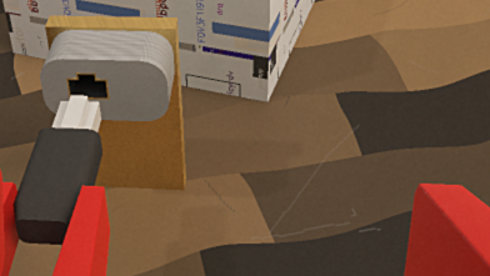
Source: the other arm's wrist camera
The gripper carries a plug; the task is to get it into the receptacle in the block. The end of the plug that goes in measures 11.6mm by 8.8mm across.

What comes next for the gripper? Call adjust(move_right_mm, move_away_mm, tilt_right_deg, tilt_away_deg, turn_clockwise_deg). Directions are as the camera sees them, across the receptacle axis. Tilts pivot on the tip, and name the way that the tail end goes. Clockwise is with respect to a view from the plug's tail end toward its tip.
adjust(0.0, 0.0, 0, 0, 0)
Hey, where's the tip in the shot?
(81,109)
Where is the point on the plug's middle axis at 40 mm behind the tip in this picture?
(51,205)
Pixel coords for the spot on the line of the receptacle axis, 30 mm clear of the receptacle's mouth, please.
(67,153)
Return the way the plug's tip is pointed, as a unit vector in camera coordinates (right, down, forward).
[0.12, -0.60, 0.79]
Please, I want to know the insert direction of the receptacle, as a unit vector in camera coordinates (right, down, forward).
[0.13, -0.60, 0.79]
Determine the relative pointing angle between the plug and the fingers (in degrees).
0°
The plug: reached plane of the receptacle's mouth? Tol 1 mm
No
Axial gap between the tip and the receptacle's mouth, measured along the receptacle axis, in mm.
10.2 mm
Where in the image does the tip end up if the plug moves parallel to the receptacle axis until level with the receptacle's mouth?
(87,88)
